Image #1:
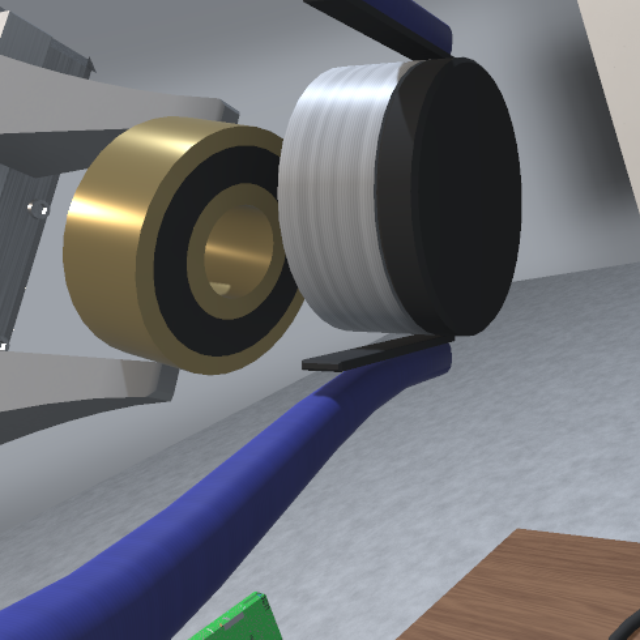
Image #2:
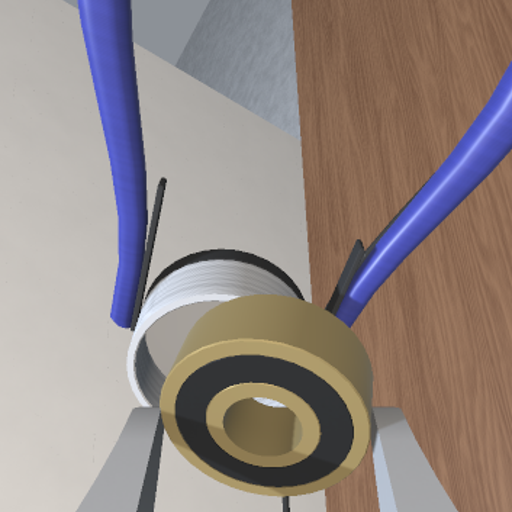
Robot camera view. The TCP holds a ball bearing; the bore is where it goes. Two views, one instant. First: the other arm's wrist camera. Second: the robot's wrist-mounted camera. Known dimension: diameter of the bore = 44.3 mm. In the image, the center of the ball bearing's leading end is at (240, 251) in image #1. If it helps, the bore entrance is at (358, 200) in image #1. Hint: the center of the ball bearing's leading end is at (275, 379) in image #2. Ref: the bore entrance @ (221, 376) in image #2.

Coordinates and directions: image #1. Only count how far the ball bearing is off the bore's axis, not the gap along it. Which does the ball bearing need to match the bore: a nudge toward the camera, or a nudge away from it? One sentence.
It needs a nudge away from the camera.
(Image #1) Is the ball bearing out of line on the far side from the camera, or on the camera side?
On the camera side, 14.8 mm.
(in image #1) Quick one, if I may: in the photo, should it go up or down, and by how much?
Up, 9.2 mm
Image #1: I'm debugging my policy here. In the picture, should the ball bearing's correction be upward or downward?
Upward
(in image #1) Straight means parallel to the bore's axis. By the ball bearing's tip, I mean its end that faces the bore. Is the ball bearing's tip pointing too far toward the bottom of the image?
Yes
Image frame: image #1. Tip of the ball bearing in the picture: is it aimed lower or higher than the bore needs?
lower
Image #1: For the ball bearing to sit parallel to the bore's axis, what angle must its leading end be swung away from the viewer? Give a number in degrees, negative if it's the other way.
3.8
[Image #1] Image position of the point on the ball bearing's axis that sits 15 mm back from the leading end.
(176, 237)
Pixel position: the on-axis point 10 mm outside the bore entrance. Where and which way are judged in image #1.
(311, 200)
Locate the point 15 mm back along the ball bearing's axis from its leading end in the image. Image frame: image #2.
(263, 424)
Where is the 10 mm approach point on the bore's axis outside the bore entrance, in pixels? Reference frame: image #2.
(218, 401)
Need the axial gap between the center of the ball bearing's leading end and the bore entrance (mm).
14.6 mm
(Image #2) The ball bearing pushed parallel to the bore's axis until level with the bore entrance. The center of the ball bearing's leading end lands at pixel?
(274, 342)
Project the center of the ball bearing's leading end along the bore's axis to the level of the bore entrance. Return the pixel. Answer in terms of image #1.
(312, 252)
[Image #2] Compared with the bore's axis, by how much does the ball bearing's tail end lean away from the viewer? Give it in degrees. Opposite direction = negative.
1.0
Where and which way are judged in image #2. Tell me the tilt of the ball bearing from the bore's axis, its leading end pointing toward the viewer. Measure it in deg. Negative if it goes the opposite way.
1.0
